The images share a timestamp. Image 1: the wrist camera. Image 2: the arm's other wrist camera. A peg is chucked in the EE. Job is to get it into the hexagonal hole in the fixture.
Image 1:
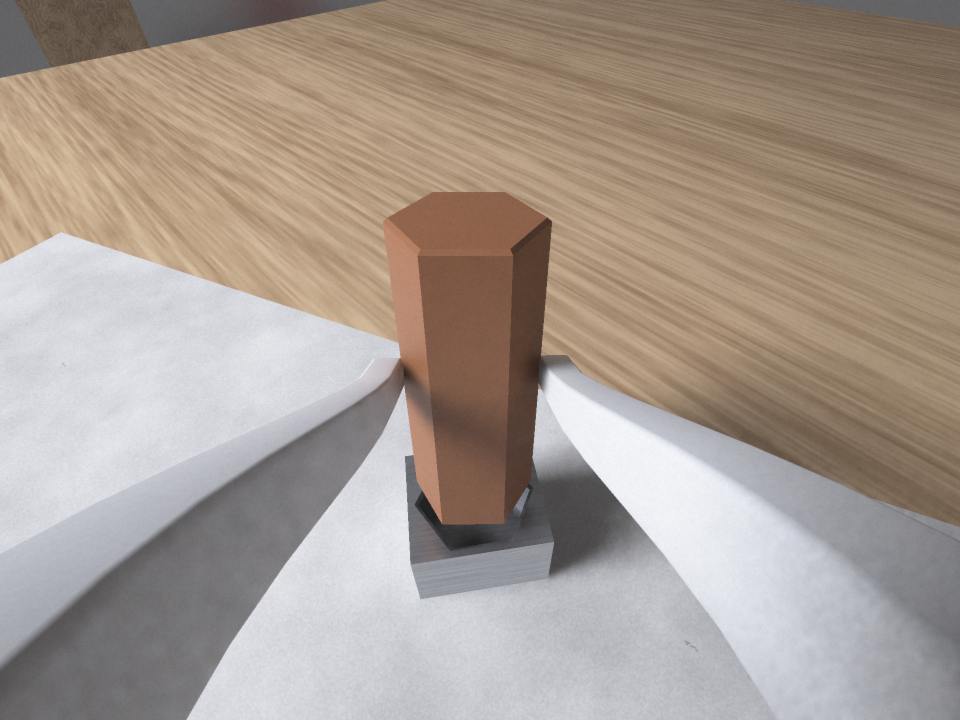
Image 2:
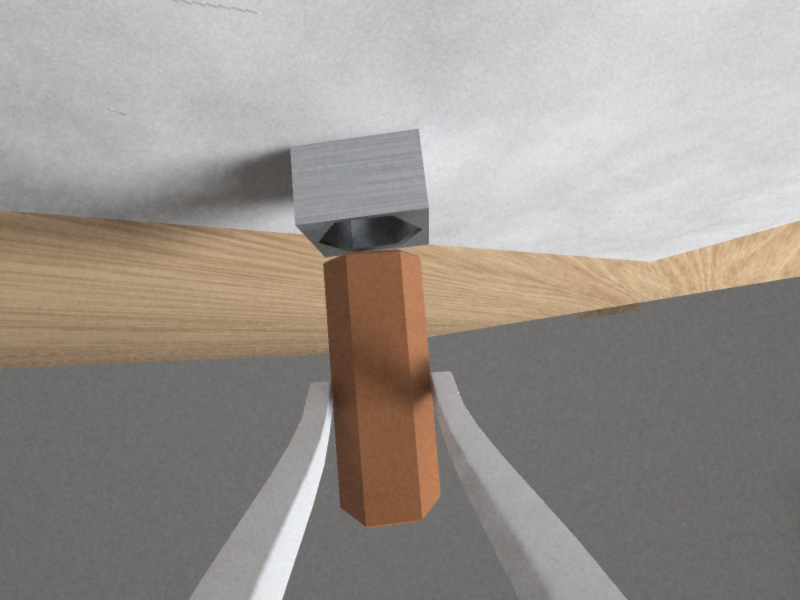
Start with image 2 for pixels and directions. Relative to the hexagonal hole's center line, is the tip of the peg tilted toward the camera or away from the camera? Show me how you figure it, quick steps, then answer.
If it were straight, the peg would be seen about 74° from end-on
It's seen about 81° from end-on
Its tail end leans 81 - 74 = 7° away from the camera, so its tip points toward the camera
Final answer: toward
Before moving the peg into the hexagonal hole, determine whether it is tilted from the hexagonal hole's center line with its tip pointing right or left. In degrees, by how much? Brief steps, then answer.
Tip at (372, 258)
50 mm back along its center line: (383, 410)
If it were straight, that would be at (387, 413)
The difference has a component of 3.0 px left
At about 3.16 px/mm, that's 3.0 / 3.16 = 0.9 mm
Its tail end leans asin(0.9 / 50) = 1° that way, so its tip points right
Final answer: right, 1°
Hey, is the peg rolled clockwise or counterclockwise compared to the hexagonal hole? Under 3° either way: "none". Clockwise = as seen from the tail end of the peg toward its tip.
clockwise
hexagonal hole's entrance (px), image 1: (474, 496)
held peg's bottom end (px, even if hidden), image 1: (473, 483)
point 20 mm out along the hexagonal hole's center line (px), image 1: (472, 458)
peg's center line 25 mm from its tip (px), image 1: (472, 421)
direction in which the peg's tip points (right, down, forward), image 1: [0.00, 0.78, 0.62]
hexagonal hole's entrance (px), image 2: (370, 236)
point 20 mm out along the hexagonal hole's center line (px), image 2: (375, 294)
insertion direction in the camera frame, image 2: [-0.11, -0.98, 0.18]
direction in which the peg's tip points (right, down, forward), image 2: [-0.08, -0.99, 0.06]
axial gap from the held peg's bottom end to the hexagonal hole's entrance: 7.9 mm
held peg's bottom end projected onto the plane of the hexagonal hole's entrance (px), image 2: (369, 235)
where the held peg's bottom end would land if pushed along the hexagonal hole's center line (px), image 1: (474, 497)
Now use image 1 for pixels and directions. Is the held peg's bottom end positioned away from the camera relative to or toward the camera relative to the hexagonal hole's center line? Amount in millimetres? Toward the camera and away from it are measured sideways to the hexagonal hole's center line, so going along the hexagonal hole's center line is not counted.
toward, 0.3 mm
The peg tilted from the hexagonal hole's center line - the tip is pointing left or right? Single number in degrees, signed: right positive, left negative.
-1
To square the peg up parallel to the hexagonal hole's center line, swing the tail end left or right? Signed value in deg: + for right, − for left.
-1
